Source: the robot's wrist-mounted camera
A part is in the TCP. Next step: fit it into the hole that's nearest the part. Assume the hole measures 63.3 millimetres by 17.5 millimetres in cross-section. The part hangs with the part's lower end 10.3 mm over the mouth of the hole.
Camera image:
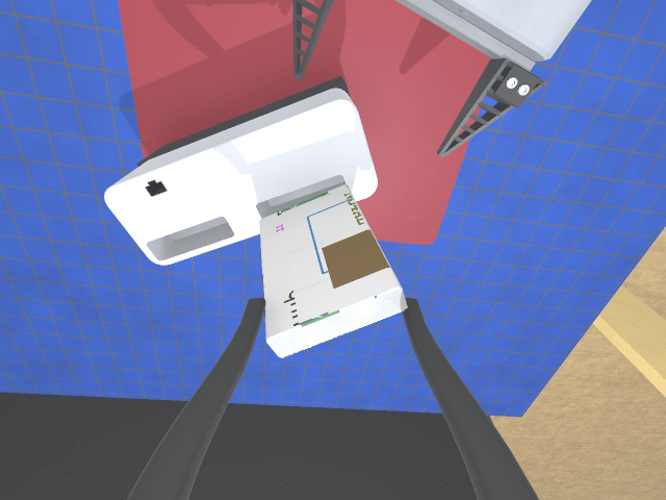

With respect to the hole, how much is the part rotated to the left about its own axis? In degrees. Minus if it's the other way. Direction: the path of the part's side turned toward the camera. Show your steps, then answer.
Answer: Across its tip, its midline runs from (264, 229) to (350, 193)
Matched to the hole, that would run from (263, 228) to (350, 194)
So it's rolled about 0°
Answer: 0

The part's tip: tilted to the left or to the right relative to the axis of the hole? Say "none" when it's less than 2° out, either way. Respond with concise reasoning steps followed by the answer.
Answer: Tip at (306, 211)
50 mm back along its center line: (319, 258)
If it were straight, that would be at (304, 251)
The difference has a component of 15.5 px to the right
At about 1.86 px/mm, that's 15.5 / 1.86 = 8.3 mm
Its rear end leans asin(8.3 / 50) = 10° that way, so its tip points to the left
Answer: left

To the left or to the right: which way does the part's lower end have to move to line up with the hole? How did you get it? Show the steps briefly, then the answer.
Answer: Tip at (306, 211), hole at (302, 200)
Gap along the axis ≈ 10.3 mm
Pushed straight in, it lands at (307, 205)
Its miss has a component of 4.9 px to the right
Scale that way ≈ 1.47 px/mm
Offset = 4.9 / 1.47 = 3.3 mm
Answer: left

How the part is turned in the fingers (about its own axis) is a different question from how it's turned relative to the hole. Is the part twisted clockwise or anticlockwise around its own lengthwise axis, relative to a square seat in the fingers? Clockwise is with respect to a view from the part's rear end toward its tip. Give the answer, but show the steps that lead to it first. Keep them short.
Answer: Across its tip, its midline runs from (264, 229) to (350, 193)
Square in the fingers, that would run from (259, 216) to (352, 206)
So it's rolled about 19° anticlockwise
Answer: anticlockwise

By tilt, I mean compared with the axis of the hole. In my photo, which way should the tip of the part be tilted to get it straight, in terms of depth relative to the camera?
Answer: Away from the camera

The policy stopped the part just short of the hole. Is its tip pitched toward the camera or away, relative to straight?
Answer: Its tip is pitched toward the camera.

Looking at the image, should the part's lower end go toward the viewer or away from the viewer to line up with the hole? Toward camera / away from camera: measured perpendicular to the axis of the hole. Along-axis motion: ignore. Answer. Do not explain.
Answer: toward
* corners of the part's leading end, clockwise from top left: (258, 220), (346, 184), (353, 203), (269, 237)
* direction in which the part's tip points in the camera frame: [-0.20, -0.60, 0.78]
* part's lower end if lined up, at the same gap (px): (301, 207)
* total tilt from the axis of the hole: 11°
